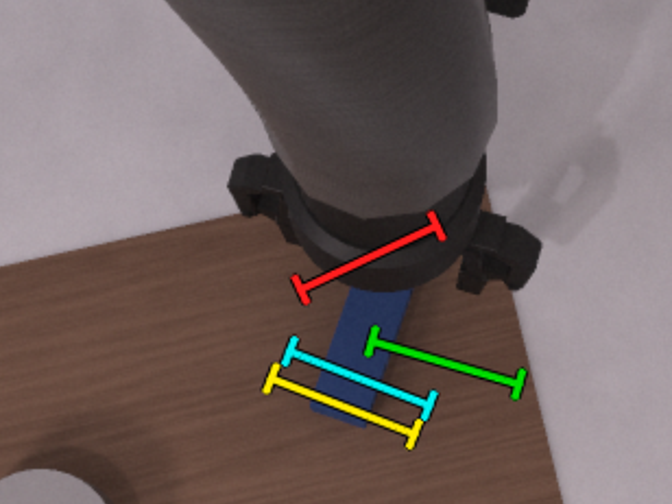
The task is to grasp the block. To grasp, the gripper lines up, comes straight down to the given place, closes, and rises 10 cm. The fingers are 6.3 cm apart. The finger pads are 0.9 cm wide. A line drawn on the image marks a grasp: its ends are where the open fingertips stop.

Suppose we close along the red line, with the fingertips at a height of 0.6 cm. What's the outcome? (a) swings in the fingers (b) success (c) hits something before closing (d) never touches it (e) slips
e
